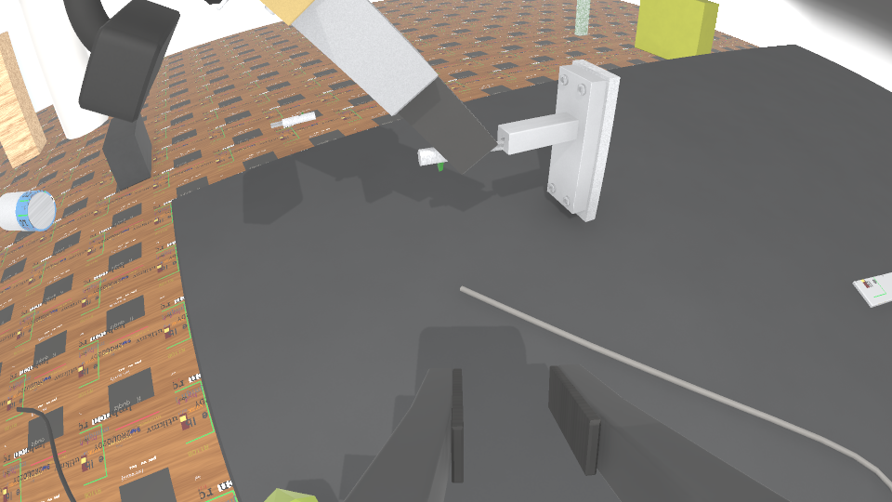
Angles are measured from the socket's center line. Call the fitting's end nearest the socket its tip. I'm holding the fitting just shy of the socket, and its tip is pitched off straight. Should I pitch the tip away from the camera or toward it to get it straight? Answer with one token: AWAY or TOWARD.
AWAY
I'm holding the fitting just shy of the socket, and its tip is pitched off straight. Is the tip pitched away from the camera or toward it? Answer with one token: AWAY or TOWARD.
TOWARD
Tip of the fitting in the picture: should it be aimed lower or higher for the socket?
higher
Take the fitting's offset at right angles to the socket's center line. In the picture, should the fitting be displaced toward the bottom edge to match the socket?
No
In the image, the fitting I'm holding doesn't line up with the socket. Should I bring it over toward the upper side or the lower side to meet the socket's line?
upper
